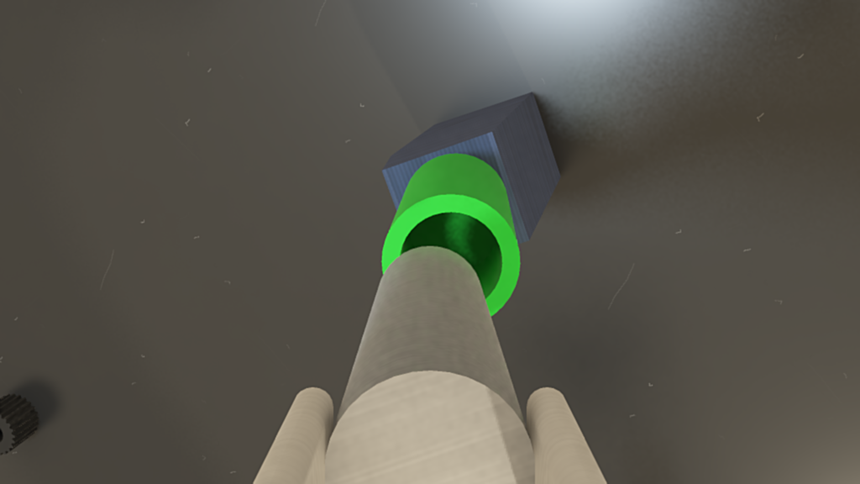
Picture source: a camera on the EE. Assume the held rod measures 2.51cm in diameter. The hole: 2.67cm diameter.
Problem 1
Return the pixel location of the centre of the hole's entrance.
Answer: [450, 262]

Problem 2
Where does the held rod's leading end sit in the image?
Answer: [429, 298]

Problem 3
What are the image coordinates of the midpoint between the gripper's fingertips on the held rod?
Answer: [430, 454]

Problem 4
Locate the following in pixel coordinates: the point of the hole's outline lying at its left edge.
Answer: [399, 262]

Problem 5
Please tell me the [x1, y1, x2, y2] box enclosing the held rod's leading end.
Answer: [377, 246, 482, 349]

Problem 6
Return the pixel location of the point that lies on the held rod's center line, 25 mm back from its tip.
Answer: [429, 319]

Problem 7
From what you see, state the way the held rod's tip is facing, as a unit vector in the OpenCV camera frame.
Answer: [0.00, -0.12, 0.99]

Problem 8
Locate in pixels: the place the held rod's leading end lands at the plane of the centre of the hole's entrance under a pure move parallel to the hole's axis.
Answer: [433, 276]

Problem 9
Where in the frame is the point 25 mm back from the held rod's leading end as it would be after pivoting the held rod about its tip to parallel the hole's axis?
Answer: [424, 330]

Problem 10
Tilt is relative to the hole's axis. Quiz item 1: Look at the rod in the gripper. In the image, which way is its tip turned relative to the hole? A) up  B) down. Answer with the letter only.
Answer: B

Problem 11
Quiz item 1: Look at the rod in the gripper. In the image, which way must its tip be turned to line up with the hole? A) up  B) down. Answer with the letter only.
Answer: A

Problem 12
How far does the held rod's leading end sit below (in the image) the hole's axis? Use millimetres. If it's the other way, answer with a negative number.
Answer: 3.8

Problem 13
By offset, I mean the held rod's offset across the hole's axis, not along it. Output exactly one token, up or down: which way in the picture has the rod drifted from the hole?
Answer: down

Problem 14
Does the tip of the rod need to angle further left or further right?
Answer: Further right

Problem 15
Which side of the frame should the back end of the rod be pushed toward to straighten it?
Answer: Left

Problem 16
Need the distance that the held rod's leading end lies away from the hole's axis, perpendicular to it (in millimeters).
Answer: 5.9 mm
